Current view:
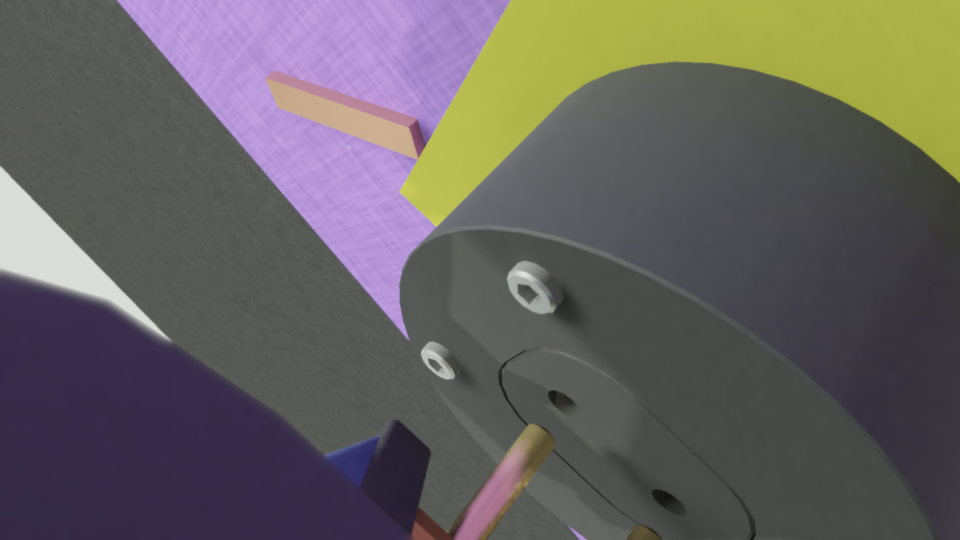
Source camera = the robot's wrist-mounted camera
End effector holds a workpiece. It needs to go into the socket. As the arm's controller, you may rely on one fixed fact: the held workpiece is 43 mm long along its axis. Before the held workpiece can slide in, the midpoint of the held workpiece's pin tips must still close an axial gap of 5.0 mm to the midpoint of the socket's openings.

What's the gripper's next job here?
It's lined up and straight, so push it straight in.
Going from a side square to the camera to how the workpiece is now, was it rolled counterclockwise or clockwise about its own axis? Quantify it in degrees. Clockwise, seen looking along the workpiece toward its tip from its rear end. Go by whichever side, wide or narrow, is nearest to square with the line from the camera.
Clockwise, 19°
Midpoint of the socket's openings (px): (616, 453)
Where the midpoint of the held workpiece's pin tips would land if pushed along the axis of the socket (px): (617, 453)
